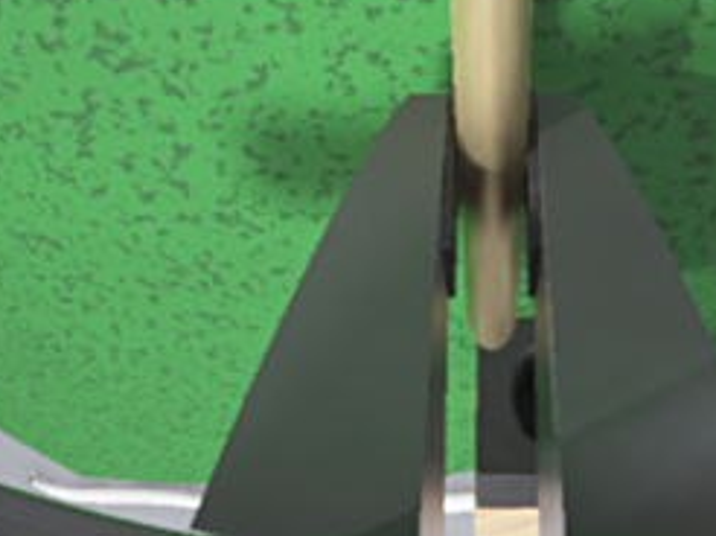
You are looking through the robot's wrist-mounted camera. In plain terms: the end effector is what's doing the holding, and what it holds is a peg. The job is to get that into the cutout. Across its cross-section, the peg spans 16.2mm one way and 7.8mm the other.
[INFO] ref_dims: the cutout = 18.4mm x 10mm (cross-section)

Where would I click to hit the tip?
(491,302)
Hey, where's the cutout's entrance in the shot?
(542,392)
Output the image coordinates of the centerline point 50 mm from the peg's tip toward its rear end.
(491,34)
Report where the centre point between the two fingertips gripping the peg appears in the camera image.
(491,123)
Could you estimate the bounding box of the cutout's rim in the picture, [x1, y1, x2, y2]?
[514, 348, 570, 439]
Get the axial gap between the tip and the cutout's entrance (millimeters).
24.1 mm
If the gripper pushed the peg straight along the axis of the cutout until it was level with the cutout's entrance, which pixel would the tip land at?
(491,371)
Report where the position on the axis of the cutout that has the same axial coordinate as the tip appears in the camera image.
(551,326)
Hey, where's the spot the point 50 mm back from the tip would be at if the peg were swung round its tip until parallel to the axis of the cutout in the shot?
(491,33)
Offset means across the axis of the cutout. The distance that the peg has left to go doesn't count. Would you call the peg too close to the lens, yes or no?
No
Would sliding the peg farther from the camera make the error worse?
Yes
